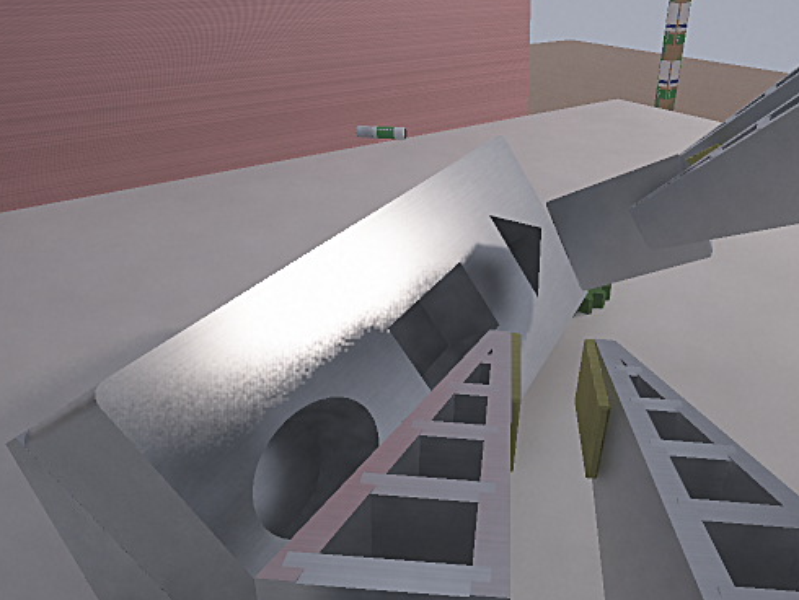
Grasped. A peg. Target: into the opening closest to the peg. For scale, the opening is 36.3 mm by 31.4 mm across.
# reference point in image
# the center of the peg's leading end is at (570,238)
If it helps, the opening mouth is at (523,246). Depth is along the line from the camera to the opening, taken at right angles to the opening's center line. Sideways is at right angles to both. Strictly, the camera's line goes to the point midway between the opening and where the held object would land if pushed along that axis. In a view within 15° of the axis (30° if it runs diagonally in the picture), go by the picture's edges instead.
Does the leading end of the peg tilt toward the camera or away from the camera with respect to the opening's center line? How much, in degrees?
toward, 1°

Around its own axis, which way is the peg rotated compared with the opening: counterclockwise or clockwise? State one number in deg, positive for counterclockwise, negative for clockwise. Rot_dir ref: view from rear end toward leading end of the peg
0

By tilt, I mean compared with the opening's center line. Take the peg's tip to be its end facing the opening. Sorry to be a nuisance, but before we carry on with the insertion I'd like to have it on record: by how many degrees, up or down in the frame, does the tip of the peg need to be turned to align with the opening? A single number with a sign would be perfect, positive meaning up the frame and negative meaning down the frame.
-7°

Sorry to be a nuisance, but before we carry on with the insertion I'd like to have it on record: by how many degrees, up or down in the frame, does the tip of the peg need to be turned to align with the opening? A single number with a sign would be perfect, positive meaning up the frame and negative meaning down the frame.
-7°
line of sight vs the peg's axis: 67°
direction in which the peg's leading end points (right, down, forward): [-0.83, 0.18, 0.53]
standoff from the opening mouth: 19.0 mm
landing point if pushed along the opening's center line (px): (530,257)
